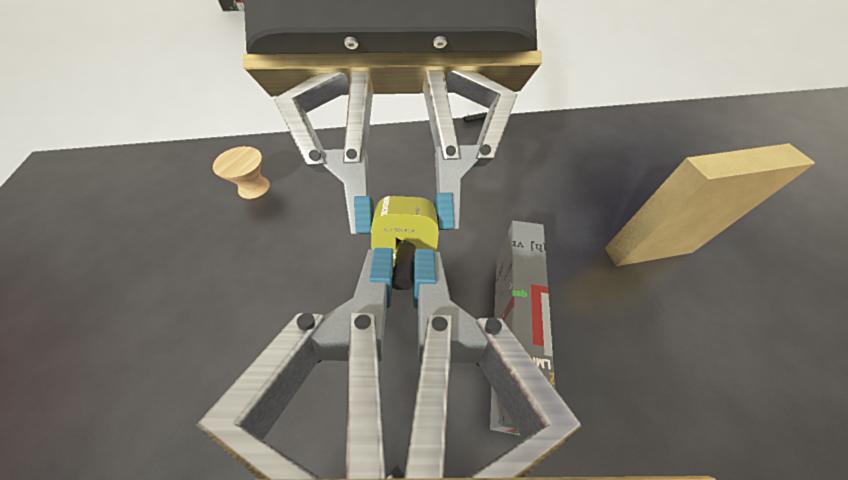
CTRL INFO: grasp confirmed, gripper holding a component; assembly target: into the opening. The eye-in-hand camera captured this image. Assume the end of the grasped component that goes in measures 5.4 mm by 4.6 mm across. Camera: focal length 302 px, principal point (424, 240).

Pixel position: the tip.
(407, 242)
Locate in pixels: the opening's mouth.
(400, 243)
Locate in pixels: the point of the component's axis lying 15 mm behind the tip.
(404, 262)
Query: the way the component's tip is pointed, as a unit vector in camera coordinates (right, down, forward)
[0.01, -0.49, 0.87]
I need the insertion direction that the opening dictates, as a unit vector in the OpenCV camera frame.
[-0.03, -0.56, 0.83]
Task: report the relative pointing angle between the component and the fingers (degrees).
11.3
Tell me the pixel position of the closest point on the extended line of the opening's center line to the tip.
(399, 245)
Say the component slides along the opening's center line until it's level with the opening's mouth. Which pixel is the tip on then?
(407, 240)
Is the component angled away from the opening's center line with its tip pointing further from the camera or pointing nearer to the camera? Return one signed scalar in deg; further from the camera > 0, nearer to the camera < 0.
4.5
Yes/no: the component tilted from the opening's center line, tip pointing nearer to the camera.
No
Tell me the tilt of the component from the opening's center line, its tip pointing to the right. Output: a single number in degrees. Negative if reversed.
2.8
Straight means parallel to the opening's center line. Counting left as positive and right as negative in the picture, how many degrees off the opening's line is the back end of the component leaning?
2.8°
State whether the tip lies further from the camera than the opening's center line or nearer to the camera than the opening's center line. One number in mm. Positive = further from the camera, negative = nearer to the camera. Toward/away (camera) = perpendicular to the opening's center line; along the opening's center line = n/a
-1.6
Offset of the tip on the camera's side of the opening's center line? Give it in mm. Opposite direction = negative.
1.6
